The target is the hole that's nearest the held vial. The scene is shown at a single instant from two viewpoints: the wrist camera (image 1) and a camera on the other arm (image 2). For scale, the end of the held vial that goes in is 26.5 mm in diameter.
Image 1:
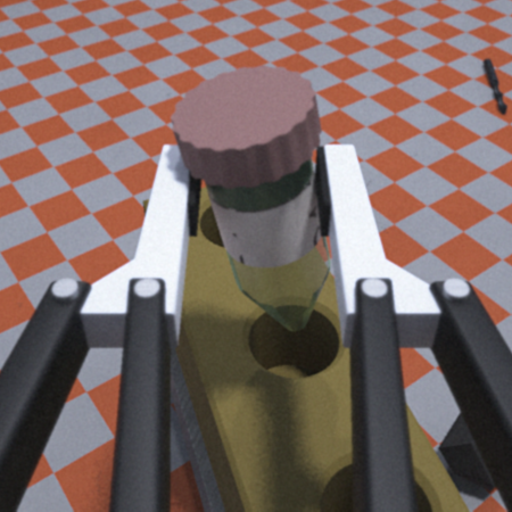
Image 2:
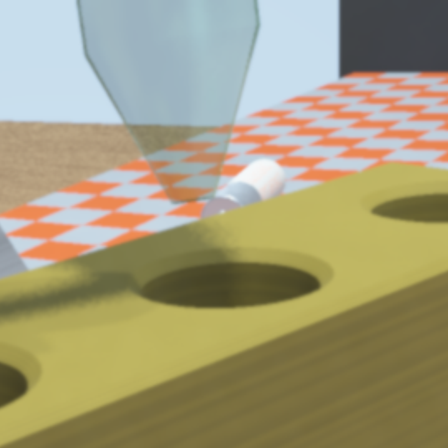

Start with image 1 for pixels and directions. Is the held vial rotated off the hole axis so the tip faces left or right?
right
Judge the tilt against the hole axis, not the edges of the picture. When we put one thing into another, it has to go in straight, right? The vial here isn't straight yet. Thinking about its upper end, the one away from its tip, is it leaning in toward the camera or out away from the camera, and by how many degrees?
In toward the camera, 2 degrees.
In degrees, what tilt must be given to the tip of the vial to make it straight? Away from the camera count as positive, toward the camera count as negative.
-2°
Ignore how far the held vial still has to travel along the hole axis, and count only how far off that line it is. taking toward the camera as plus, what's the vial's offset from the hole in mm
+5.5 mm
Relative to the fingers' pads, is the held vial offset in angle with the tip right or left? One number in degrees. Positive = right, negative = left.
11
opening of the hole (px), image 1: (294, 335)
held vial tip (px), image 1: (295, 322)
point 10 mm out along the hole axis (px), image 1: (295, 314)
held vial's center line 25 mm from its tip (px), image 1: (281, 264)
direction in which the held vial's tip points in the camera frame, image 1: [0.19, 0.75, 0.63]
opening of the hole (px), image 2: (229, 275)
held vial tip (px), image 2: (193, 200)
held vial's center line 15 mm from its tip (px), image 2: (179, 101)
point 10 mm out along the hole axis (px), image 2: (227, 214)
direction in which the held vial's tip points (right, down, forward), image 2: [0.16, 0.97, 0.20]
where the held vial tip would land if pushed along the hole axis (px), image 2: (196, 281)
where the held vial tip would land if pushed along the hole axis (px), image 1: (294, 350)
